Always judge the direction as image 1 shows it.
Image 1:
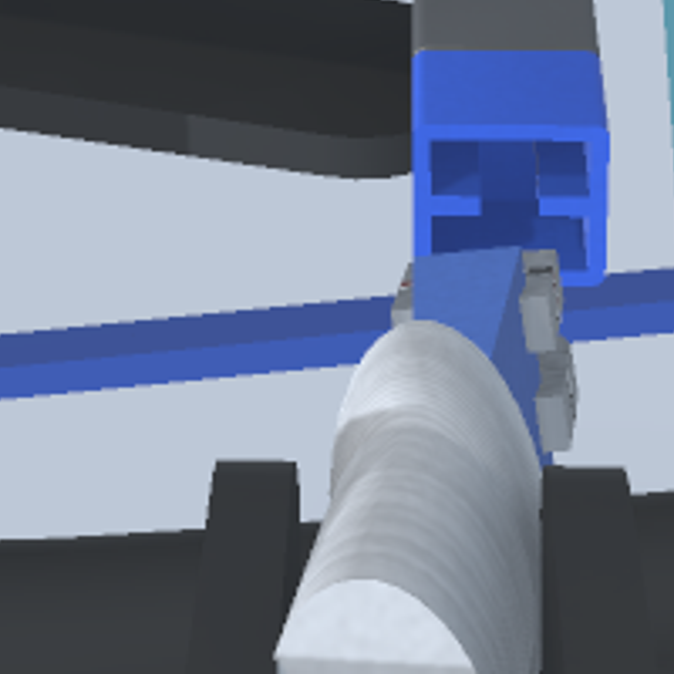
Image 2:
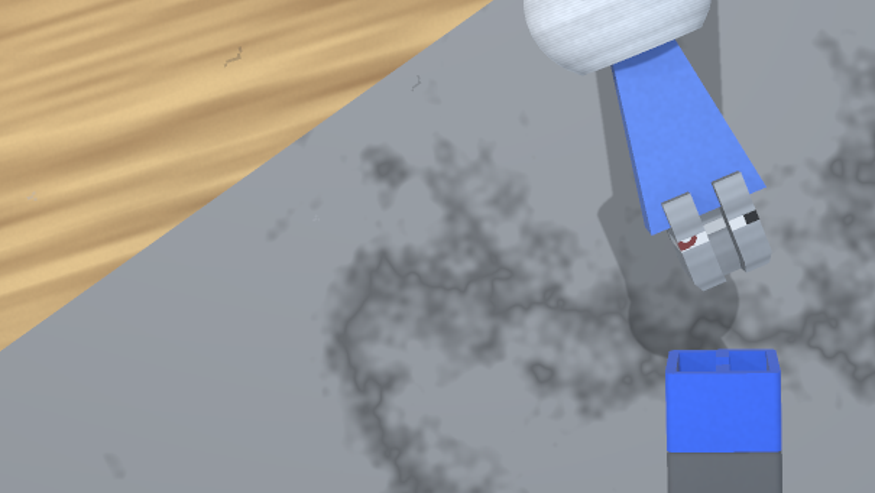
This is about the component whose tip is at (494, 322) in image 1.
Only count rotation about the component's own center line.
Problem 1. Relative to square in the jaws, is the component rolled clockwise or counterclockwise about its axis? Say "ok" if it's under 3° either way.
counterclockwise
